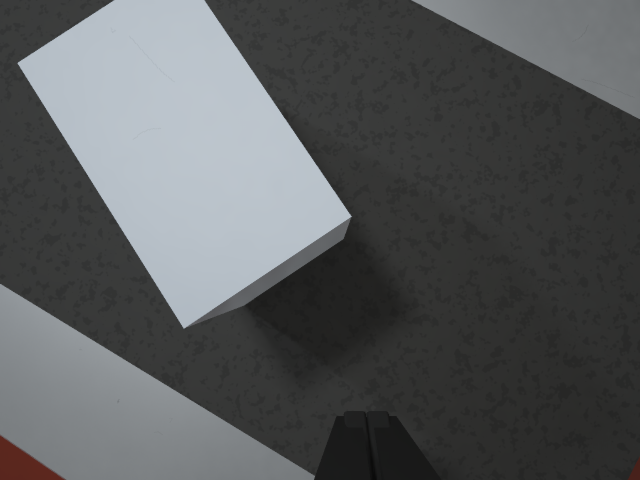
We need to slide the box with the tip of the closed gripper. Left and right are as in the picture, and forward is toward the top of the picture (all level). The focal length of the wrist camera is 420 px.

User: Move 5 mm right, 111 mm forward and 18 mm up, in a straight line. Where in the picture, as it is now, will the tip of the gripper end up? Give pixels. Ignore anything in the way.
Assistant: (383, 50)

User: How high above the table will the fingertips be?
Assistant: 102 mm

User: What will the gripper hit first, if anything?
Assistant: Nothing

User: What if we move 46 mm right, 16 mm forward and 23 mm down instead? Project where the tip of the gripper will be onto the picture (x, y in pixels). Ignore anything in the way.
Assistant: (485, 355)

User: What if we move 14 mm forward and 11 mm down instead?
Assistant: (363, 368)

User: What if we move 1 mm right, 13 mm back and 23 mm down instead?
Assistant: (364, 438)

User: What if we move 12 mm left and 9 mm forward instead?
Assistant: (327, 391)
